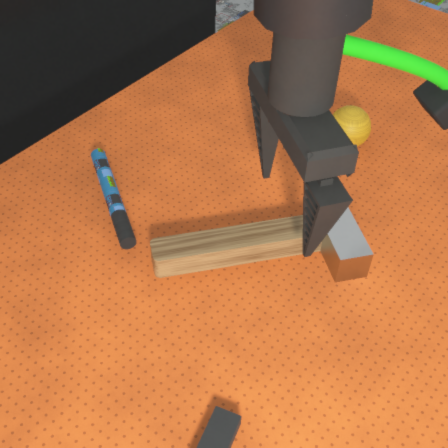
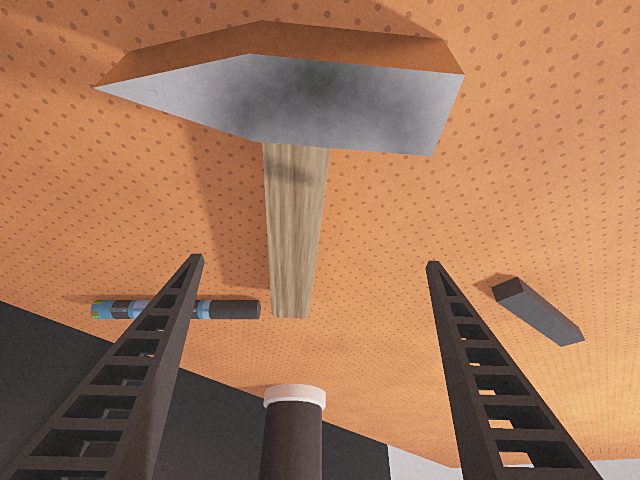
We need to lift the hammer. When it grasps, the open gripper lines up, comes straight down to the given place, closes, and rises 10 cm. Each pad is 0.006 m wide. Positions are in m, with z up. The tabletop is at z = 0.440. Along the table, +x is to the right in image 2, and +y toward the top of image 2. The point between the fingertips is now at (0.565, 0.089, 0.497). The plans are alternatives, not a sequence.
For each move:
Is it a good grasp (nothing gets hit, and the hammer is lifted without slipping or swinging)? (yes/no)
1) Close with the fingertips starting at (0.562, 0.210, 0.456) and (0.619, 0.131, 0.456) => no
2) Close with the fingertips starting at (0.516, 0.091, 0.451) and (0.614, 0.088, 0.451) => no
